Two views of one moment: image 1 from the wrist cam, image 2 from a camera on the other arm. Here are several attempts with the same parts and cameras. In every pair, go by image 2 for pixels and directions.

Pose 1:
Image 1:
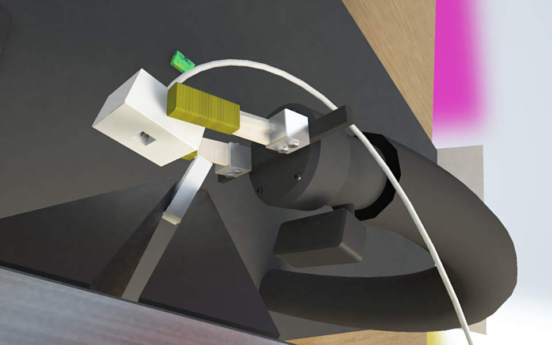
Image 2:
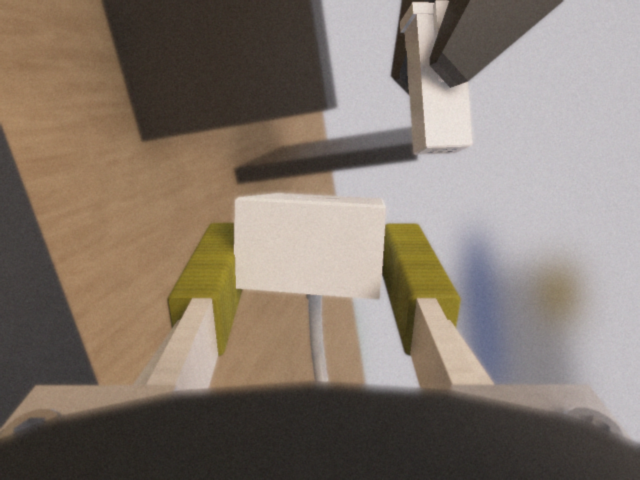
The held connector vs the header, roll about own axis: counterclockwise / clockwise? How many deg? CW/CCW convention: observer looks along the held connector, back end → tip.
counterclockwise, 16 deg

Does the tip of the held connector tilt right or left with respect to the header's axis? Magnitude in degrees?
right, 8 deg

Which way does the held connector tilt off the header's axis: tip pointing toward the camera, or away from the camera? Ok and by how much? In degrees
toward, 8 deg

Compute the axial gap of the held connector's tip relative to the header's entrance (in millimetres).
10.9 mm

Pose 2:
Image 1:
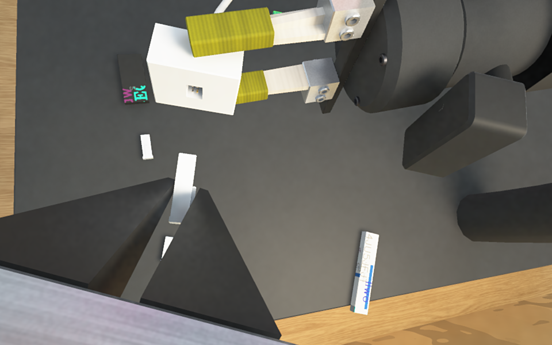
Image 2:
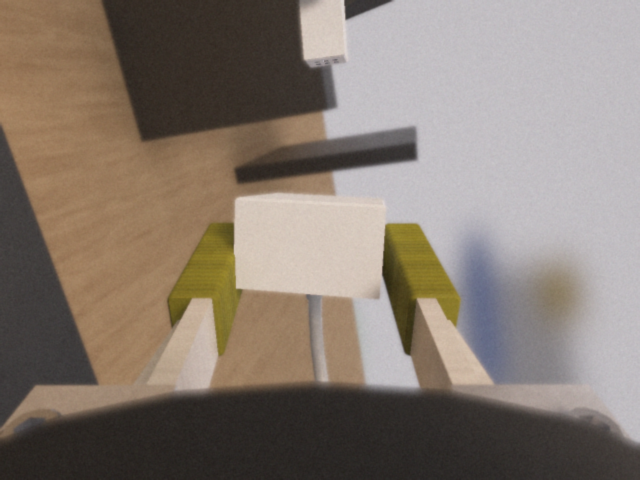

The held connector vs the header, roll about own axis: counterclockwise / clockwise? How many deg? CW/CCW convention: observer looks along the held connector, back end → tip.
clockwise, 3 deg

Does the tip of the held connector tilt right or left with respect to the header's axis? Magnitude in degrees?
right, 7 deg

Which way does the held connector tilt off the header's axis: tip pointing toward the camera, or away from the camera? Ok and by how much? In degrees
0 deg

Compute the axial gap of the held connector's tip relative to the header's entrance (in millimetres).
30.6 mm

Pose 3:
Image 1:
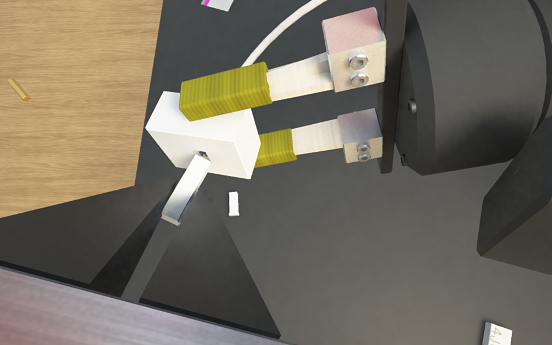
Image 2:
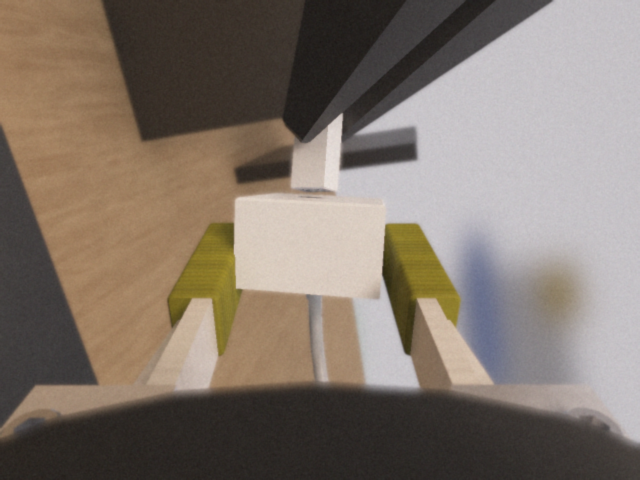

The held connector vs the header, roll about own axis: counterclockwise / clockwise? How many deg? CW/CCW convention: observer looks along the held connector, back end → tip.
clockwise, 23 deg

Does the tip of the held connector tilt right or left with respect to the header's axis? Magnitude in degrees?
left, 1 deg

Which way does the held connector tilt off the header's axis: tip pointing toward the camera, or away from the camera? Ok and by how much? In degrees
toward, 9 deg

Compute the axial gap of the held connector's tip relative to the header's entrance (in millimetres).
1.7 mm

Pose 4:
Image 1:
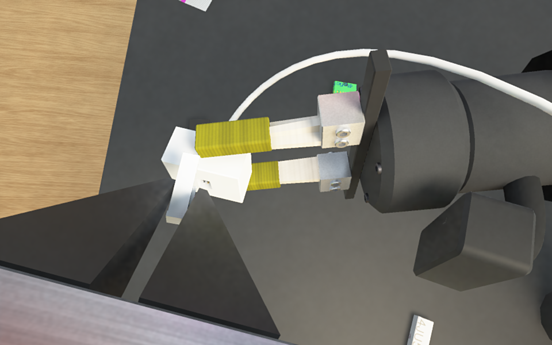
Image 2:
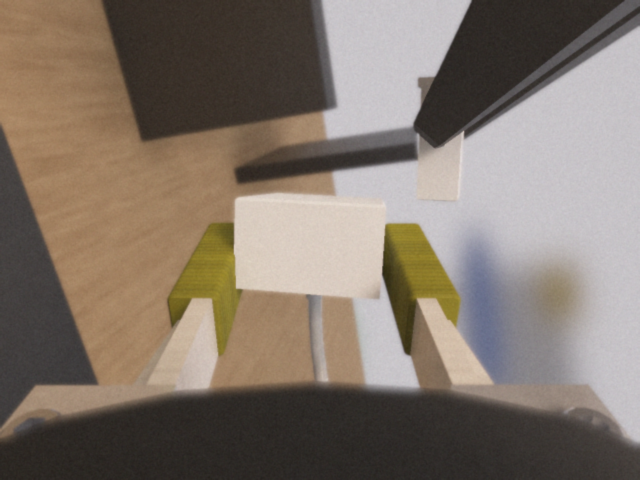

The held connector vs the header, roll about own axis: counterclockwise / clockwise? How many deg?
clockwise, 14 deg

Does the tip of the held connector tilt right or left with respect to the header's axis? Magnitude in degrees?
right, 3 deg

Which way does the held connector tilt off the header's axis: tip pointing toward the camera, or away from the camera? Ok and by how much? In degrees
away, 7 deg

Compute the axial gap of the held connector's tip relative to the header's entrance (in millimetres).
1.1 mm
